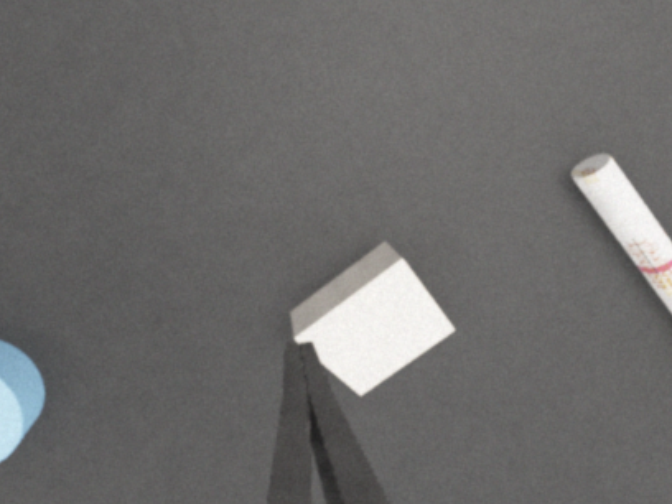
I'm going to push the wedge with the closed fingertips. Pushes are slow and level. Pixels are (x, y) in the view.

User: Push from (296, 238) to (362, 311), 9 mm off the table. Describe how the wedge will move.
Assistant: It slides along with almost no turn.
